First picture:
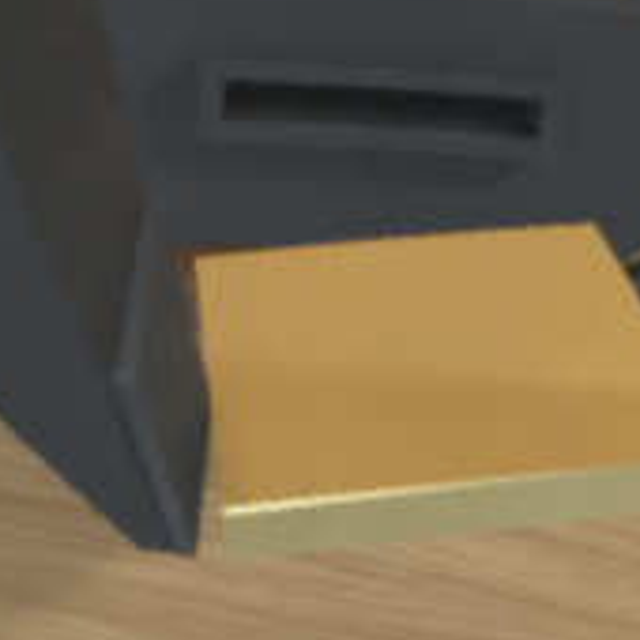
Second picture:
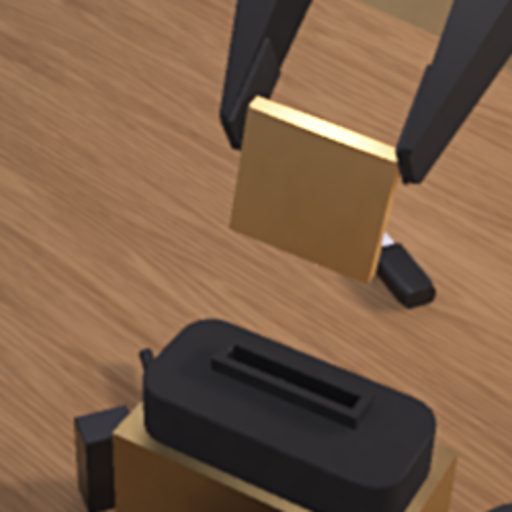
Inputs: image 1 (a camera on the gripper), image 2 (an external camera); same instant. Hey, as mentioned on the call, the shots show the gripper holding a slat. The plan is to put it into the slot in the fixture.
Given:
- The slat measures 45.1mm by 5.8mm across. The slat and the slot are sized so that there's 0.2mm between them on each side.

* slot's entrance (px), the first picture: (382, 109)
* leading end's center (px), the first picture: (398, 260)
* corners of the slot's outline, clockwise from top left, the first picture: (222, 81), (543, 101), (537, 140), (221, 121)
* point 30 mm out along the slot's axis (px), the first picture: (390, 197)
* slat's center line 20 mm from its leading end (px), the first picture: (430, 352)
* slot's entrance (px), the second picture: (291, 375)
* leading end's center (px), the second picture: (301, 251)
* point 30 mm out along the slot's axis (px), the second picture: (296, 303)
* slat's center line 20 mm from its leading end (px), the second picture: (311, 200)
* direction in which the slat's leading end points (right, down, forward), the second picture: [-0.13, 0.76, 0.64]
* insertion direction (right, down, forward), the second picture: [-0.02, 0.80, 0.59]
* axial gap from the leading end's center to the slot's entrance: 49 mm
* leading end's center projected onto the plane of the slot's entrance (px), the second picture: (293, 373)
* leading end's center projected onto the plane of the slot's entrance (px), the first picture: (382, 101)
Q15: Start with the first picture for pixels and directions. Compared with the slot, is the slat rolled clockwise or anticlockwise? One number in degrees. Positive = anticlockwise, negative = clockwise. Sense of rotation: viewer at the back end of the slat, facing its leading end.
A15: +6
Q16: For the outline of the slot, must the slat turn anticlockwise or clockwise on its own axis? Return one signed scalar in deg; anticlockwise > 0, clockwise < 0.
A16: -6
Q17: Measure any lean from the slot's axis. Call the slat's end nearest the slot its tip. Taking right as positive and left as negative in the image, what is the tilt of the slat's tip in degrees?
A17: -7°
